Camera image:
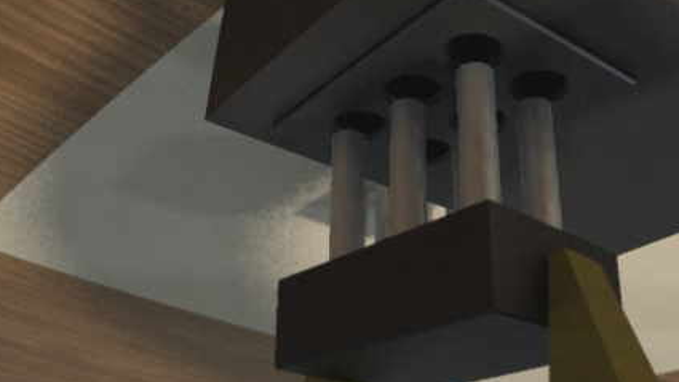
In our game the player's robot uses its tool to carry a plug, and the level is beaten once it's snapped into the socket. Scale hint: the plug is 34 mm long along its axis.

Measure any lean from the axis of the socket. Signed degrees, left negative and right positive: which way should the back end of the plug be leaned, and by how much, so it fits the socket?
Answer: -2°
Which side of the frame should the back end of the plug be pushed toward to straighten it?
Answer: Left
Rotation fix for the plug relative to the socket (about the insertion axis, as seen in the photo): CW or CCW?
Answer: CCW
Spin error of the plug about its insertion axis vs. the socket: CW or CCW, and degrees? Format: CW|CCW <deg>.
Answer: CW 6
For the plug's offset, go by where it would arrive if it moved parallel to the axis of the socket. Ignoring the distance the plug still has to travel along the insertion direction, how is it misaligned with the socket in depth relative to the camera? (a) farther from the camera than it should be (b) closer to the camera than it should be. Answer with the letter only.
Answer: a
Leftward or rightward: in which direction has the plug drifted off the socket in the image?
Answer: Leftward
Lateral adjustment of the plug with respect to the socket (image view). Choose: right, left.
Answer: Right
